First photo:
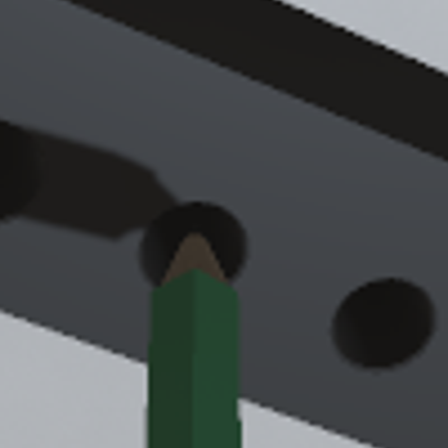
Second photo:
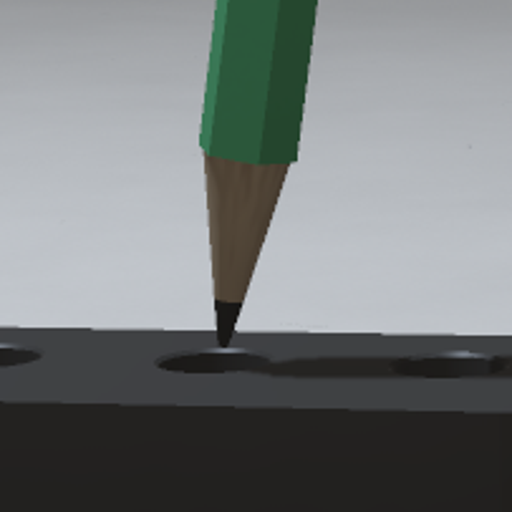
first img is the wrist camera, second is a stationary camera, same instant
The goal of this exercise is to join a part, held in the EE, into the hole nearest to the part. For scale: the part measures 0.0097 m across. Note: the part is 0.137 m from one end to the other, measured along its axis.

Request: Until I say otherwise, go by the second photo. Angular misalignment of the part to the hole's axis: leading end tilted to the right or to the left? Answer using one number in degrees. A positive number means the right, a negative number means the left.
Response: -9.0
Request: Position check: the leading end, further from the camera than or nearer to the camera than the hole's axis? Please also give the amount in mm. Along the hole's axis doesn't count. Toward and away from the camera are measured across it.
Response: 4 mm nearer
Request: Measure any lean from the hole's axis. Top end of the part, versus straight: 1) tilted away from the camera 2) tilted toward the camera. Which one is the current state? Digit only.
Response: 2
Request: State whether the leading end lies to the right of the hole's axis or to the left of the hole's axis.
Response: Right
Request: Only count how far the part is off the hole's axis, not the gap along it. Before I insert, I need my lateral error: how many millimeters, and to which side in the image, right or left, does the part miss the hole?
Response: 1 mm, right
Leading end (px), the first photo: [195, 227]
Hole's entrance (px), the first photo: [193, 252]
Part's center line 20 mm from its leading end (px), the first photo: [194, 320]
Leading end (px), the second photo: [223, 346]
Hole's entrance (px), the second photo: [214, 360]
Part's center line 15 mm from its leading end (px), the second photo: [242, 192]
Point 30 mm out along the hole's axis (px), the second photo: [202, 48]
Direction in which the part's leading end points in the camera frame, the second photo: [-0.14, 0.96, 0.24]
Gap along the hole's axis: 2 mm
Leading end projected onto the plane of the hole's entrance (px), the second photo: [223, 368]
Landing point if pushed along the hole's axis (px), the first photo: [192, 216]
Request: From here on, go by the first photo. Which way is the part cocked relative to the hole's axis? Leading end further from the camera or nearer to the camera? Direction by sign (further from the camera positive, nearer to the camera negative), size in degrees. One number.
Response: 6.9
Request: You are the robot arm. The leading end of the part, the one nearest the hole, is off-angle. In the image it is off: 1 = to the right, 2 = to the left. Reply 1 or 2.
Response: 1
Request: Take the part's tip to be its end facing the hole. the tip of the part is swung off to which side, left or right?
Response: right
